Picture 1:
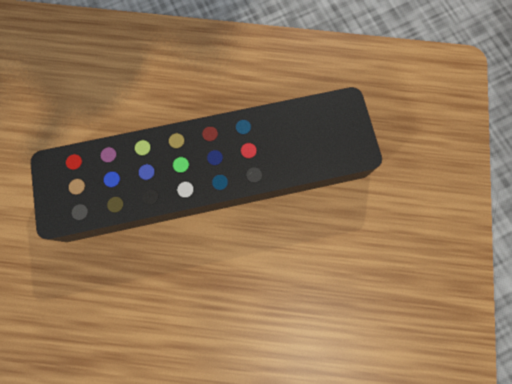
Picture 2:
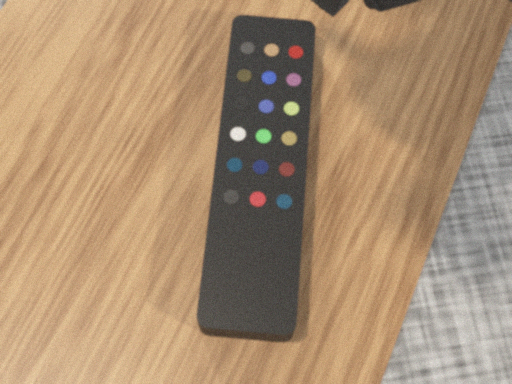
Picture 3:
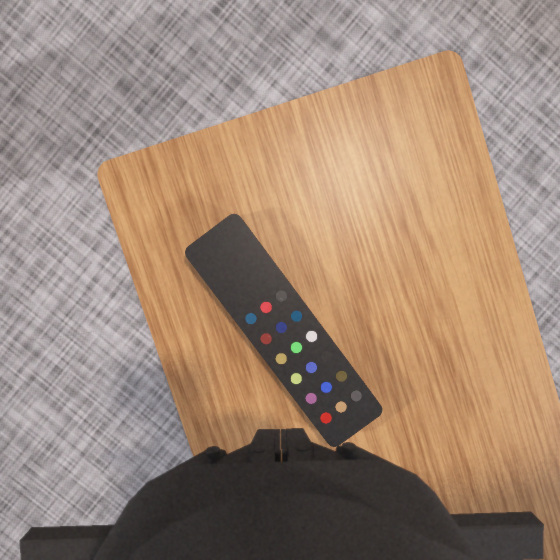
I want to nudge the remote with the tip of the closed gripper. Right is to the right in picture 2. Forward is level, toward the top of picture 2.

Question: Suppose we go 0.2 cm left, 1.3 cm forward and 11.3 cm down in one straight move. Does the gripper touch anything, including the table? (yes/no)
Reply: yes
